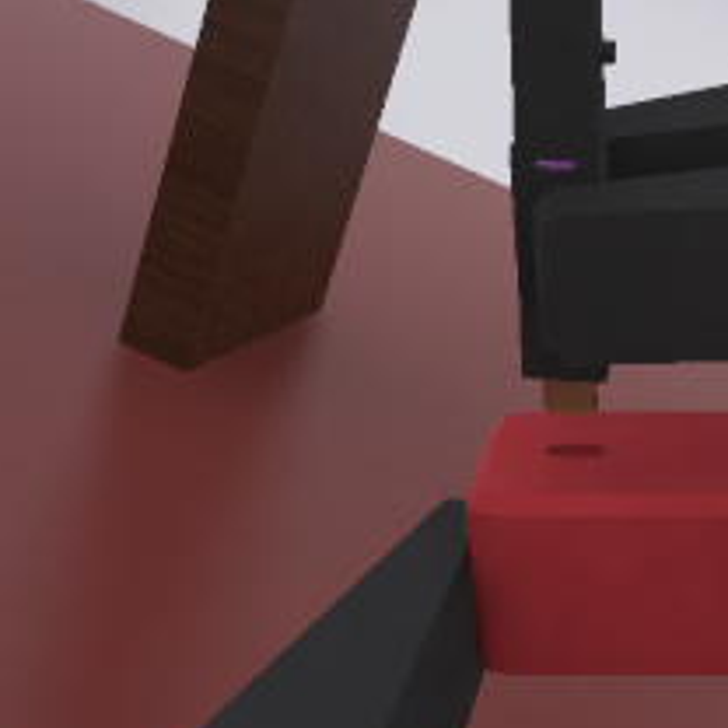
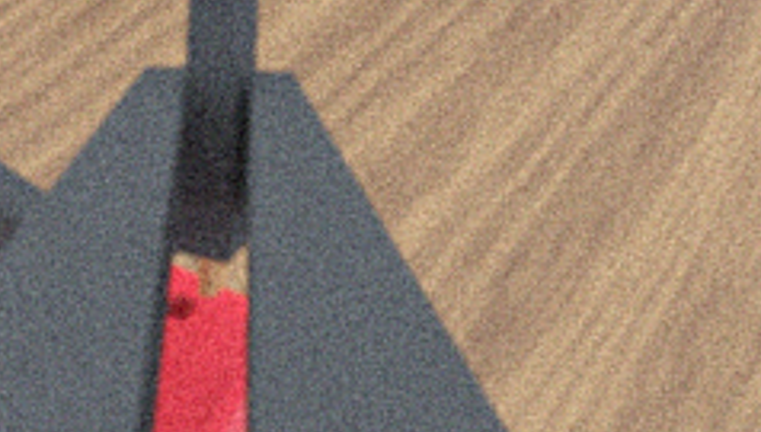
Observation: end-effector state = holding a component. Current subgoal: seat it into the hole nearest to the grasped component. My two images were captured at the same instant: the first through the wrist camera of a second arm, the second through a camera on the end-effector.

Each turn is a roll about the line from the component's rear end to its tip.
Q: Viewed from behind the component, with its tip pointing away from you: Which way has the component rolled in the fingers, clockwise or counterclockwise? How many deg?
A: 19° clockwise
